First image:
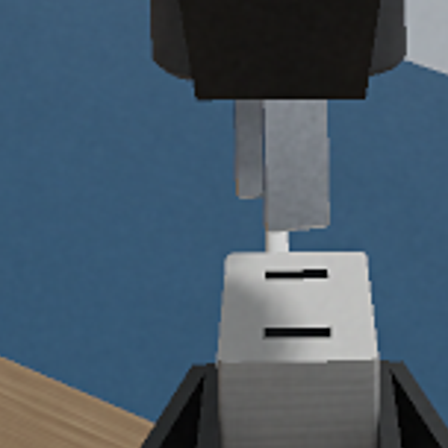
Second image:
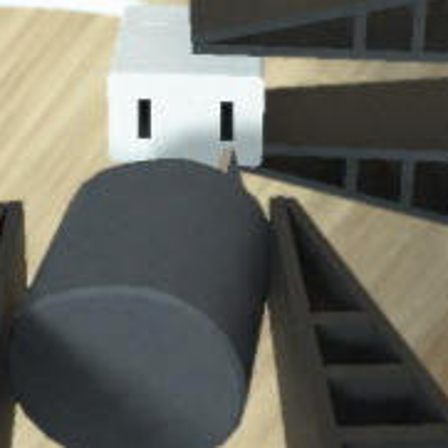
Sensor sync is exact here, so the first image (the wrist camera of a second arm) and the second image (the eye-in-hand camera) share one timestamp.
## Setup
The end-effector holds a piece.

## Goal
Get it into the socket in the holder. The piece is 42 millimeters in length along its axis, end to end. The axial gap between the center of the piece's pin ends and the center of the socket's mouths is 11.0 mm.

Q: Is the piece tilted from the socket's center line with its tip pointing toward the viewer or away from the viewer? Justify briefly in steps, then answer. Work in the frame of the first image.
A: Tip at (280, 212)
10 mm back along its center line: (278, 116)
If it were straight, that would be at (279, 120)
The difference has a component of 5.0 px away from the viewer
At about 3.49 px/mm, that's 5.0 / 3.49 = 1.4 mm
Its back end leans asin(1.4 / 10) = 8° that way, so its tip points toward the viewer
=> Toward
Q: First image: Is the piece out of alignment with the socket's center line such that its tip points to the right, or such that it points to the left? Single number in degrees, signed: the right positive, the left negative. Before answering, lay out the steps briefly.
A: Tip at (280, 212)
10 mm back along its center line: (278, 116)
If it were straight, that would be at (279, 120)
The difference has a component of 1.0 px to the left
At about 9.85 px/mm, that's 1.0 / 9.85 = 0.1 mm
Its back end leans asin(0.1 / 10) = 1° that way, so its tip points to the right
=> 1
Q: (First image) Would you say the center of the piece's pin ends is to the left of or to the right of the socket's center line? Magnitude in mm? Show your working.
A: Tip at (280, 212), socket at (296, 302)
Gap along the axis ≈ 11.0 mm
Pushed straight in, it lands at (282, 309)
Its miss has a component of 14.7 px to the left
Scale that way ≈ 9.55 px/mm
Offset = 14.7 / 9.55 = 1.5 mm
=> Left, 1.5 mm
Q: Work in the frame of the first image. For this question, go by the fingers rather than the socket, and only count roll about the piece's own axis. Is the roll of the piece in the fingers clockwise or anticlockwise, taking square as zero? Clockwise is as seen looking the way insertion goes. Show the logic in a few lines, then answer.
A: Across its tip, its midline runs from (250, 215) to (310, 209)
Square in the fingers, that would run from (250, 212) to (311, 211)
So it's rolled about 15° anticlockwise
=> Anticlockwise
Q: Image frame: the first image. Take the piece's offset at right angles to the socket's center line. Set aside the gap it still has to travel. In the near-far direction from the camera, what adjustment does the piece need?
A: Move it farther from the camera.
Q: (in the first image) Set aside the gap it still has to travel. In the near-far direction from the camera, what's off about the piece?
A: It's too near the camera.
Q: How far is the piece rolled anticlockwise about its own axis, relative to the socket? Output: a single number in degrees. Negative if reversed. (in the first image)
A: 15
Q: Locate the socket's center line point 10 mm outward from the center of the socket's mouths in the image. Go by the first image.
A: (295, 214)
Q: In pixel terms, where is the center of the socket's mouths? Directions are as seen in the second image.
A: (185, 120)
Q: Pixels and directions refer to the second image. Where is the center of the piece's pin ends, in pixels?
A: (192, 170)
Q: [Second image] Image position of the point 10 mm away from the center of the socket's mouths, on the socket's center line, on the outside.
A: (181, 156)
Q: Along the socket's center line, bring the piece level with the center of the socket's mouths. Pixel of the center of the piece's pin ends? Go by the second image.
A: (195, 129)
